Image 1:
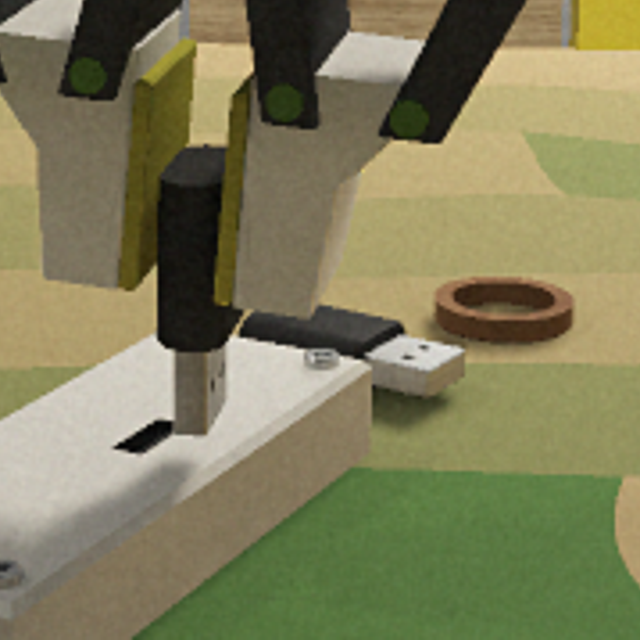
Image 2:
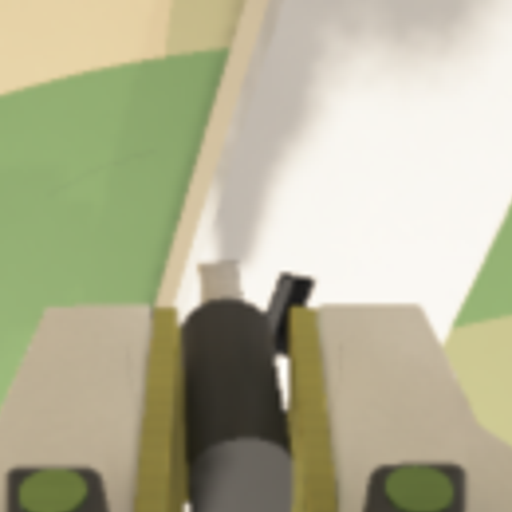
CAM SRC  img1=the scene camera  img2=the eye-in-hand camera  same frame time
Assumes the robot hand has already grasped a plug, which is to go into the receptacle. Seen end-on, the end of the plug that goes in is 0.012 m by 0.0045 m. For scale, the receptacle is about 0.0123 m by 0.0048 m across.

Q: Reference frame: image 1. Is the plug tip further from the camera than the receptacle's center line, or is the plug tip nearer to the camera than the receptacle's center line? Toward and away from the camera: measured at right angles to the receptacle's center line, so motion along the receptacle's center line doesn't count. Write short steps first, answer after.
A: Image 1: tip at [200, 417], receptacle at [150, 436]
Image 2: tip at [218, 306], receptacle at [283, 315]
Let g be the gap along the axis, d the offset away from image 1's camera, and s the offset to the right in image 1
s ≈ 6.5 mm
In image 1 it looks 2.3 mm out along the axis: 0.93 g + 0.36 d = 2.3
In image 2 it looks -2.5 mm out along the axis: 0.59 g + 0.81 d + 0.04 s = -2.5
Solving: g = 5.3 mm, d = -7.3 mm
Answer: nearer
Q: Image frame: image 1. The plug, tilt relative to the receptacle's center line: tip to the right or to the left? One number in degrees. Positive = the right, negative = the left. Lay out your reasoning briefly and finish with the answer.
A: Tip at [200, 417]
30 mm back along its center line: [202, 193]
If it were straight, that would be at [204, 189]
The difference has a component of 1.6 px to the left
At about 7.83 px/mm, that's 1.6 / 7.83 = 0.2 mm
Its rear end leans asin(0.2 / 30) = 0° that way
Answer: 0
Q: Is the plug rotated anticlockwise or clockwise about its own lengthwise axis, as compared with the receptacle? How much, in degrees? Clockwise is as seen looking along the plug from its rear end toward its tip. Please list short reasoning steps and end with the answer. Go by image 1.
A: Across its tip, its midline runs from [183, 415] to [217, 418]
Matched to the receptacle, that would run from [185, 414] to [215, 420]
So it's rolled about 16° anticlockwise
Answer: 16° anticlockwise
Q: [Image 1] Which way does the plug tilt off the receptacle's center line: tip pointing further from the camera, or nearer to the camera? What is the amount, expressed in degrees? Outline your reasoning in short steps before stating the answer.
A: Tip at [200, 417]
30 mm back along its center line: [202, 193]
If it were straight, that would be at [204, 189]
The difference has a component of 3.0 px nearer to the camera
At about 2.13 px/mm, that's 3.0 / 2.13 = 1.4 mm
Its rear end leans asin(1.4 / 30) = 3° that way, so its tip points further from the camera
Answer: 3° further
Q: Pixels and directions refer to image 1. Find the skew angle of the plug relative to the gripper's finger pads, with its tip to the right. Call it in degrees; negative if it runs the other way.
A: 4
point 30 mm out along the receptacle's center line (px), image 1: [153, 214]
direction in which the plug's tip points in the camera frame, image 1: [-0.02, 0.99, 0.15]
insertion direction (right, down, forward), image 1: [-0.02, 0.99, 0.10]
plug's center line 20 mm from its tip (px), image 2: [231, 416]
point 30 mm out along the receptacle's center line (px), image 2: [318, 493]
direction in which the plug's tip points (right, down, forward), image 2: [-0.07, -0.63, 0.77]
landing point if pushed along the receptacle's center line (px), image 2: [215, 280]
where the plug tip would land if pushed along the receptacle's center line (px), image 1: [199, 457]
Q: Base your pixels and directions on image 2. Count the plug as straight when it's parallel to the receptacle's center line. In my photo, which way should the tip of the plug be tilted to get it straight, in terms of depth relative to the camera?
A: Toward the camera
